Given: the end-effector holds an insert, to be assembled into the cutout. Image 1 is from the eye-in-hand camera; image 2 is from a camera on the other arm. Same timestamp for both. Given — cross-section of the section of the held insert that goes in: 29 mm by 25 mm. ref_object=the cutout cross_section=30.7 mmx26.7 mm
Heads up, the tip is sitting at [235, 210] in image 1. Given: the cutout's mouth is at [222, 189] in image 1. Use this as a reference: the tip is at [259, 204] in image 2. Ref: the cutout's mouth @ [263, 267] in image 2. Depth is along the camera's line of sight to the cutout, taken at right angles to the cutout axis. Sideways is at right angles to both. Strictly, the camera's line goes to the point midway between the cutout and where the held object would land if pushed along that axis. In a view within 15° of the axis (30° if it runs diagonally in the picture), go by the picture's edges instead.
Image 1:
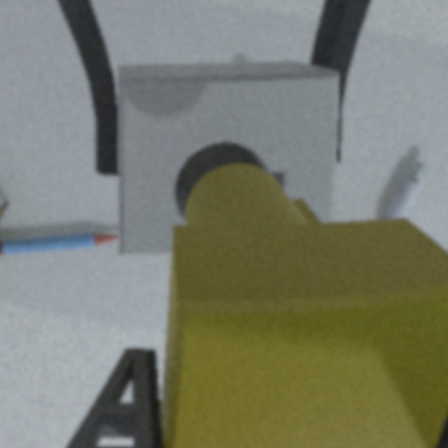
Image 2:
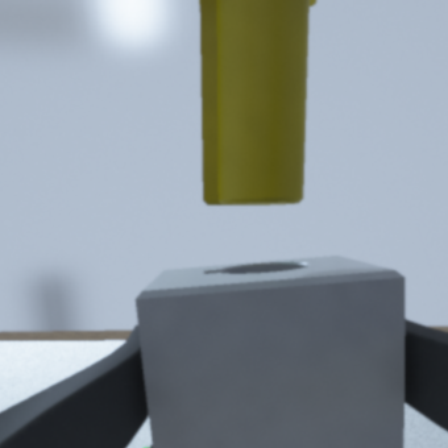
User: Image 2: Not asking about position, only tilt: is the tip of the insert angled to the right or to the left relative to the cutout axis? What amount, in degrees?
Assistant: 4 deg left
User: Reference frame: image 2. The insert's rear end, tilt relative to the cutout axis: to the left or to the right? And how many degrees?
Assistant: 4 deg right
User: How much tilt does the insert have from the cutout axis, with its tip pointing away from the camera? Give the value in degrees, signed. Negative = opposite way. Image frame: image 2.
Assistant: 0
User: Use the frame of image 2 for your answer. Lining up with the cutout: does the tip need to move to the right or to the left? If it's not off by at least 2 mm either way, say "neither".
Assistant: neither
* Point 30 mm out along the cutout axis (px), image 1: [245, 225]
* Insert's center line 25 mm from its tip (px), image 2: [260, 112]
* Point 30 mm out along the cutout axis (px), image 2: [257, 163]
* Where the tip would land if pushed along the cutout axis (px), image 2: [263, 267]
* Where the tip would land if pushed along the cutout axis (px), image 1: [222, 189]
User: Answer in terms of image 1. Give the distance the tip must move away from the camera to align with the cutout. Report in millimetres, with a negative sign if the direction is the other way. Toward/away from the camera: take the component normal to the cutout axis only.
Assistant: -0.2
